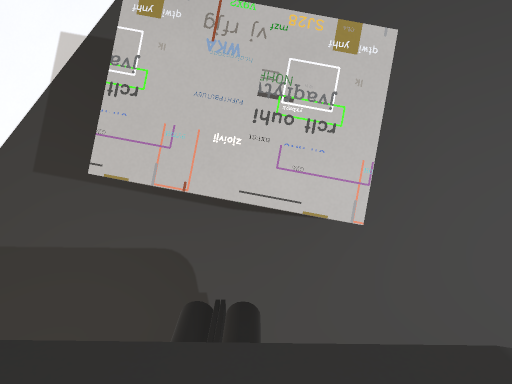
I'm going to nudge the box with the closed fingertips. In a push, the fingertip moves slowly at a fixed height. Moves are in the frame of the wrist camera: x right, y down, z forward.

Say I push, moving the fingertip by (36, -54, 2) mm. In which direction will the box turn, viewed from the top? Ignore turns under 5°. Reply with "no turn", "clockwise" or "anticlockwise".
anticlockwise

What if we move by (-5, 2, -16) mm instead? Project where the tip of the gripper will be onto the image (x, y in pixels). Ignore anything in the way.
(196, 349)

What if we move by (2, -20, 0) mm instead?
(227, 249)

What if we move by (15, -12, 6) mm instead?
(271, 275)

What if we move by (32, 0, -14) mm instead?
(344, 339)

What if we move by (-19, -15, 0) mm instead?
(153, 269)

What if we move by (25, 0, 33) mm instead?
(297, 293)

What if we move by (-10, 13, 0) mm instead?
(187, 368)
